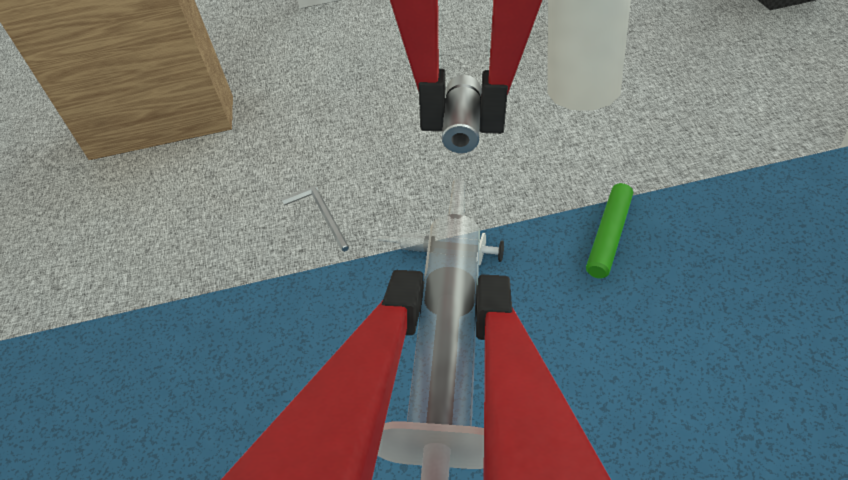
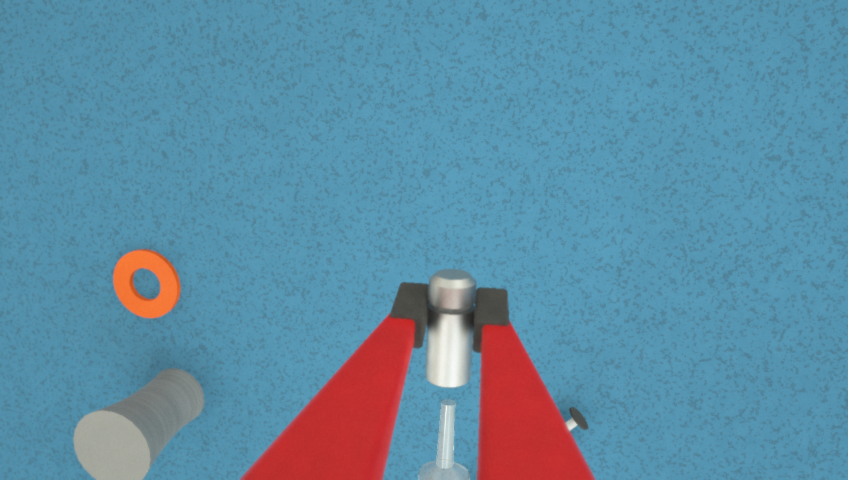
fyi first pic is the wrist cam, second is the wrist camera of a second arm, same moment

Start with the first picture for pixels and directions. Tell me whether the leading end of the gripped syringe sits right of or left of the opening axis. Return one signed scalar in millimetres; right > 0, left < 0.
0.5
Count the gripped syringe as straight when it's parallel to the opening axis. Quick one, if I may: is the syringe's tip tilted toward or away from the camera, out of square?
Away
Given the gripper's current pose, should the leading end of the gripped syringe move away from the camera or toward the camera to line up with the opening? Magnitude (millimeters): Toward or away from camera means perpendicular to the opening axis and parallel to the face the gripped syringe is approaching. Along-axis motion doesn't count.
toward, 7.2 mm
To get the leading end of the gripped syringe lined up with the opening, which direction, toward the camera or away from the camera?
toward
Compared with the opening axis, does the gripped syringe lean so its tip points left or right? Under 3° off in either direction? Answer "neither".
neither
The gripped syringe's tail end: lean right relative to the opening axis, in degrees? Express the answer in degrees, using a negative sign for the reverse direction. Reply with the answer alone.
-0.4
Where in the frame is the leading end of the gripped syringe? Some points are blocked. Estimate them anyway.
(458, 183)
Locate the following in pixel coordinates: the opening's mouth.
(460, 139)
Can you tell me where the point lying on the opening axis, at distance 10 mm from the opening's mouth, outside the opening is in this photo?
(458, 162)
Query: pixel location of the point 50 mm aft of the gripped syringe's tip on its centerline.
(447, 318)
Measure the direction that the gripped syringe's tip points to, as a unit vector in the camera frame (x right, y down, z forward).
[0.08, -0.70, 0.71]
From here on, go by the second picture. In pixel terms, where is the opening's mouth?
(447, 377)
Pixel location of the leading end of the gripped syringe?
(448, 402)
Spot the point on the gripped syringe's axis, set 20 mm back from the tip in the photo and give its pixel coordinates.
(444, 471)
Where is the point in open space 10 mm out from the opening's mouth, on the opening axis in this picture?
(445, 413)
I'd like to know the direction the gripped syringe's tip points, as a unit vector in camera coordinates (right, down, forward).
[0.05, -0.98, -0.21]
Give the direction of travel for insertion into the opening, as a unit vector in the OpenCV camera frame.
[0.04, -0.96, -0.27]
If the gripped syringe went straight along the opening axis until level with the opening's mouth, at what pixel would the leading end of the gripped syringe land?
(450, 364)
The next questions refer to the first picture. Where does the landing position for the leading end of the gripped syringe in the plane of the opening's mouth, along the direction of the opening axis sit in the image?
(460, 158)
